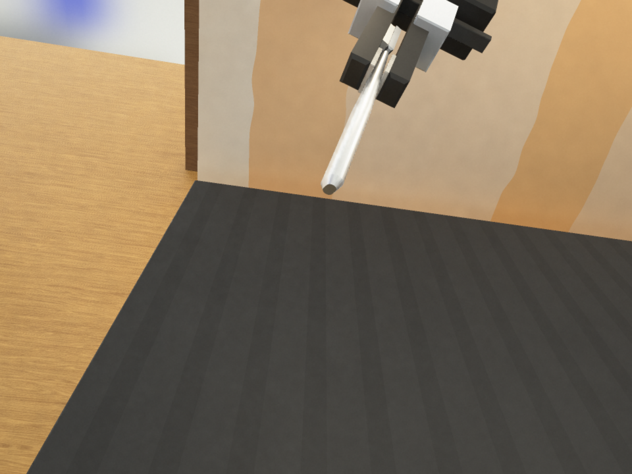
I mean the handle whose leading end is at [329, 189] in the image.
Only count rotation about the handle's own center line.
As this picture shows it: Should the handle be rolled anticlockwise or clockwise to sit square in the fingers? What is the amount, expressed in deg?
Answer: 16.4° anticlockwise
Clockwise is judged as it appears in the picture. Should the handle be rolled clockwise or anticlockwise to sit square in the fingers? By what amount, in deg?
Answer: 16.4° anticlockwise
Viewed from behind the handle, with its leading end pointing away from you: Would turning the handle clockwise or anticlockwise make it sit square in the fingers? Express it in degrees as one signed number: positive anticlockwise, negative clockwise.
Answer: -16.4
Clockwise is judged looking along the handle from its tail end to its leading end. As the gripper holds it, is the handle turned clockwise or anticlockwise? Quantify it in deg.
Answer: 16.4° anticlockwise
